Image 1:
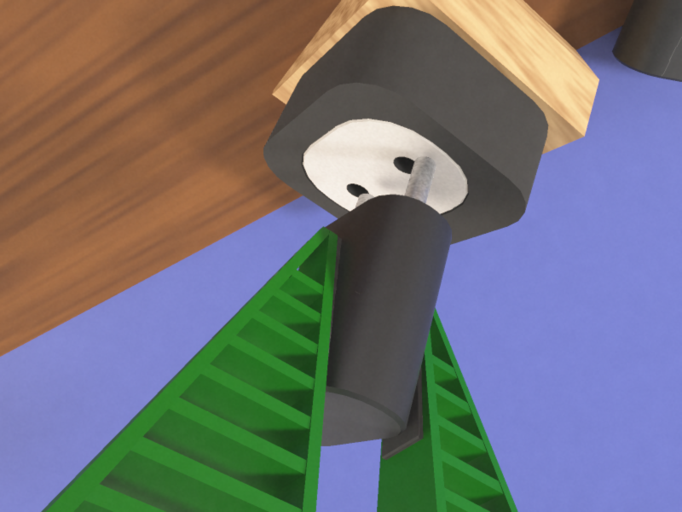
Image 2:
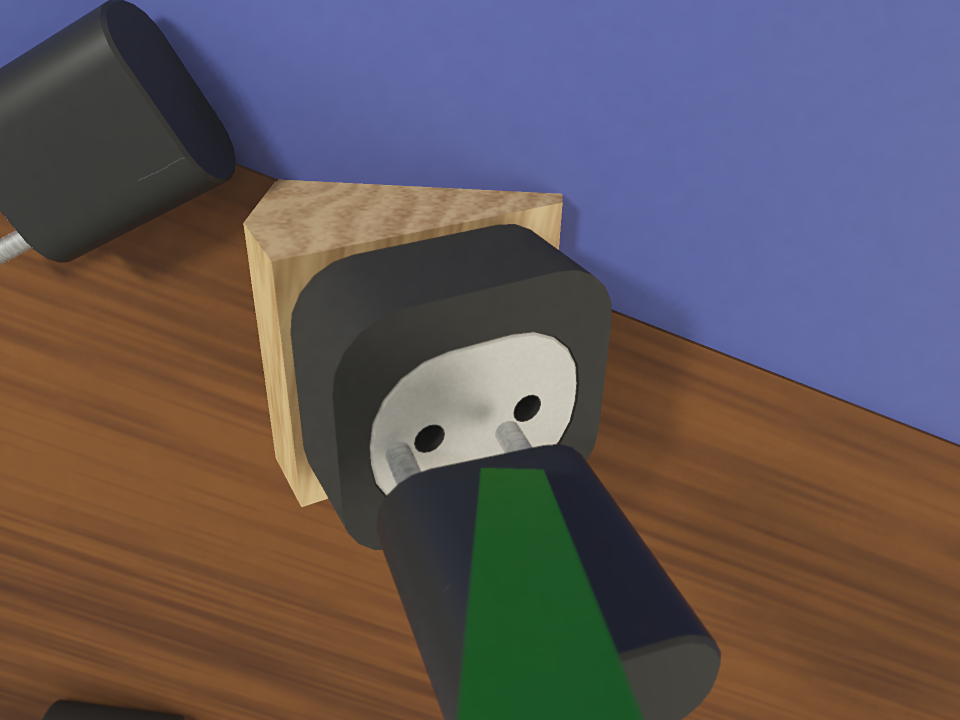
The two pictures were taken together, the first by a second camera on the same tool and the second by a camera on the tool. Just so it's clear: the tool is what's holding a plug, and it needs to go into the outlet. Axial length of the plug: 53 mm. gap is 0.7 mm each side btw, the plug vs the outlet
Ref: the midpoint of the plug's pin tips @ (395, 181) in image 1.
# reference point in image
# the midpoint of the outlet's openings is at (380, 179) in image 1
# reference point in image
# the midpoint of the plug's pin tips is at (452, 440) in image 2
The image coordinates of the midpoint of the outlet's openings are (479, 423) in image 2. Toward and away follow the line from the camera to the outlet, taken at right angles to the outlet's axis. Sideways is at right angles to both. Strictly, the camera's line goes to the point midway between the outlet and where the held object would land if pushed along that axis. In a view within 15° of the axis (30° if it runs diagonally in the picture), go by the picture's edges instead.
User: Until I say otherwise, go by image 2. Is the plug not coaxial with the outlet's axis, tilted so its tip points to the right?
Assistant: Yes
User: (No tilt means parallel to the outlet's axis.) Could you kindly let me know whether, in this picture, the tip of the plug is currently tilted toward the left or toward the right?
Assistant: The tip is tilted toward the right.
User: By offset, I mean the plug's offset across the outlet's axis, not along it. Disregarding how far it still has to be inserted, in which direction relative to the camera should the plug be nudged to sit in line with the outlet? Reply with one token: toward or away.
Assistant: away
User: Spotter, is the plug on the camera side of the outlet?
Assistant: Yes
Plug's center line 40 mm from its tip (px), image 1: (341, 350)
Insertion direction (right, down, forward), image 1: [0.36, -0.84, 0.41]
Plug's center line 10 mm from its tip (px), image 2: (473, 478)
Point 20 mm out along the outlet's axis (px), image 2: (541, 493)
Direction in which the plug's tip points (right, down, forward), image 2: [-0.34, -0.52, 0.79]
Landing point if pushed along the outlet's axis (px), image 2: (445, 431)
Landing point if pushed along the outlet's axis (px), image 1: (399, 171)
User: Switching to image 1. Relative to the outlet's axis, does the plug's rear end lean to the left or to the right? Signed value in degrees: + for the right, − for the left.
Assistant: 3
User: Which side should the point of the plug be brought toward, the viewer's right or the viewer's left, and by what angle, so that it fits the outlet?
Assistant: The viewer's right, 3°
